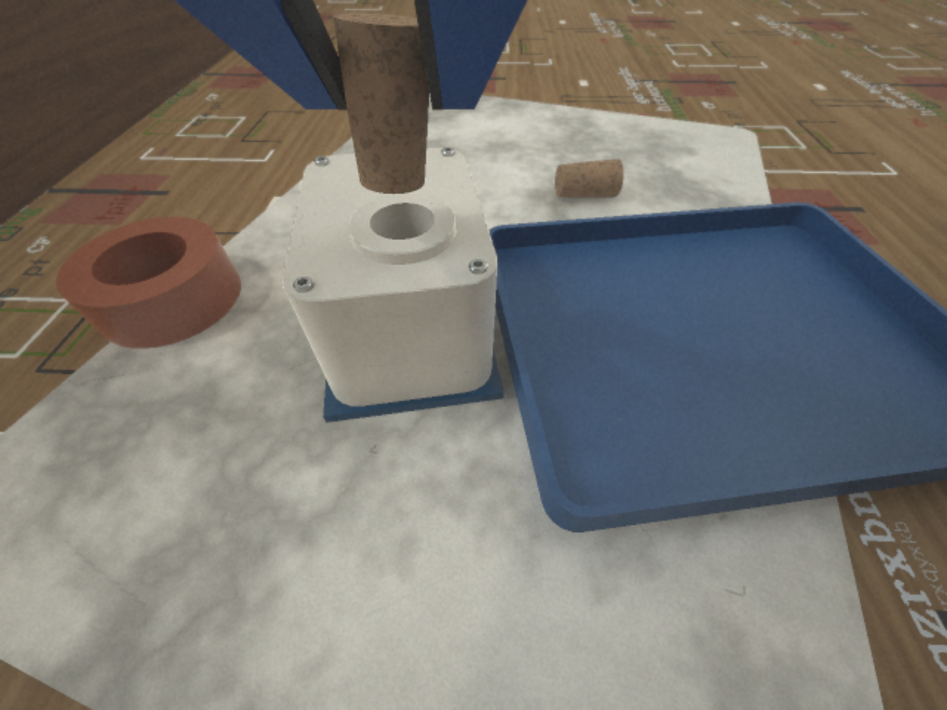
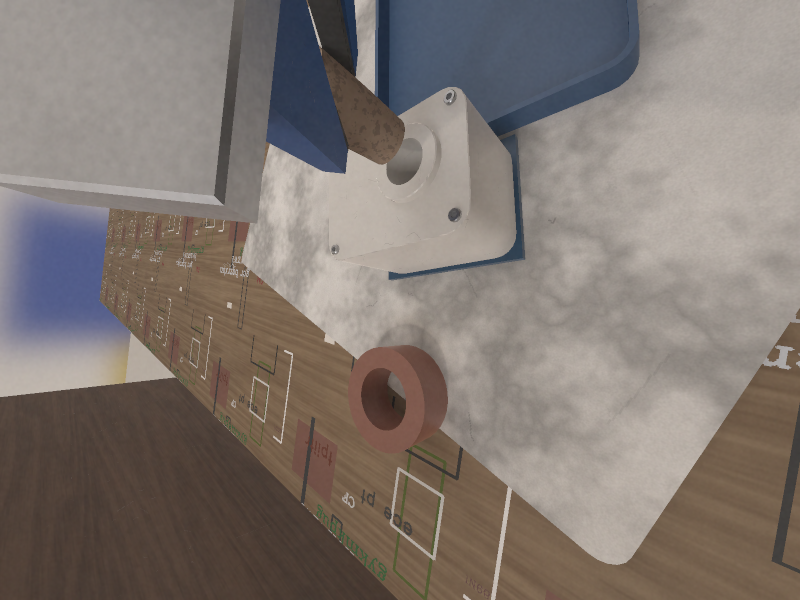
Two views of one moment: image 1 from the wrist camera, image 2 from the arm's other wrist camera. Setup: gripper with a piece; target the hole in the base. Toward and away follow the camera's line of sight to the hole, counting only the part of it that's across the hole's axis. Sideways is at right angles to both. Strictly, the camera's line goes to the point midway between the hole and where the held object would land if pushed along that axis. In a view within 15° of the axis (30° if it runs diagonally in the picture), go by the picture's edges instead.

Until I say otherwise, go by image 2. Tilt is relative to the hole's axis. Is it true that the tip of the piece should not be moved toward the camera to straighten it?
Yes
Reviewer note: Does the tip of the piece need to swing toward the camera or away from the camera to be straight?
The tip needs to swing 8° away from the camera.
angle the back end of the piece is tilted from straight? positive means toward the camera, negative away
-8°
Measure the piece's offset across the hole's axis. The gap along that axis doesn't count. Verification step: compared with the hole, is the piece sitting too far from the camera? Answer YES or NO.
NO
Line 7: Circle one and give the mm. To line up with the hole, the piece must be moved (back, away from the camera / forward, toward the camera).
Back, away from the camera, 3 mm
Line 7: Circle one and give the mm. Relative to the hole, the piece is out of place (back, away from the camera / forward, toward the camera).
Forward, toward the camera, 3 mm
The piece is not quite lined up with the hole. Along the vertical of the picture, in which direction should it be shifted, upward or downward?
Downward
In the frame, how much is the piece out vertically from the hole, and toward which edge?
2 mm, toward the top edge
